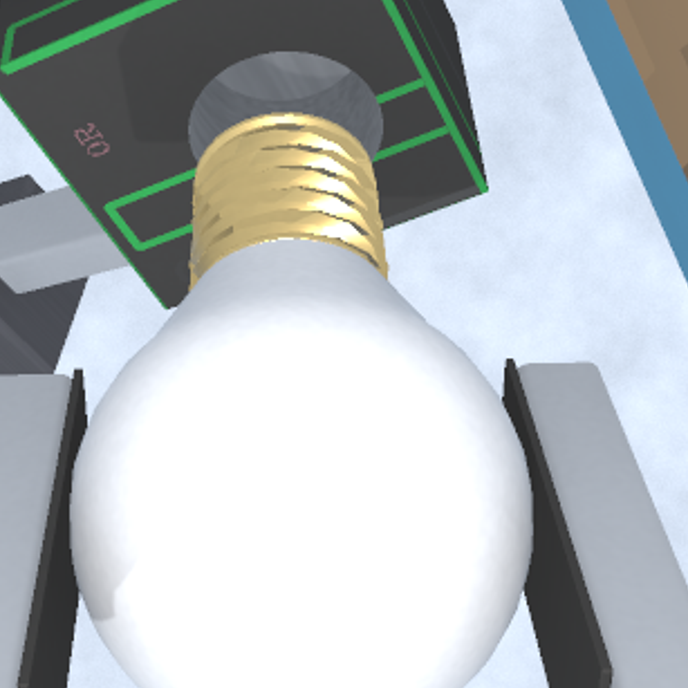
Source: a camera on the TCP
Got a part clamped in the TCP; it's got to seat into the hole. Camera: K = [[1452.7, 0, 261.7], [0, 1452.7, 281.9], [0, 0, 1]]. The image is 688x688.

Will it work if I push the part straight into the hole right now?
Yes. It's lined up and straight, so guide it straight in.
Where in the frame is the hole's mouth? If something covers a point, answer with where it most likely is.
(285, 131)
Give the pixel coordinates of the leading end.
(284, 180)
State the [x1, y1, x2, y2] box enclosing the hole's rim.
[189, 51, 383, 204]
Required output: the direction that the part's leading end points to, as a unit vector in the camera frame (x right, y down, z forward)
[-0.02, -0.70, 0.71]
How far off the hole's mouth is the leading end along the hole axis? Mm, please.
7.6 mm
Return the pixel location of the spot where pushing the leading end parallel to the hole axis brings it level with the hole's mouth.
(281, 128)
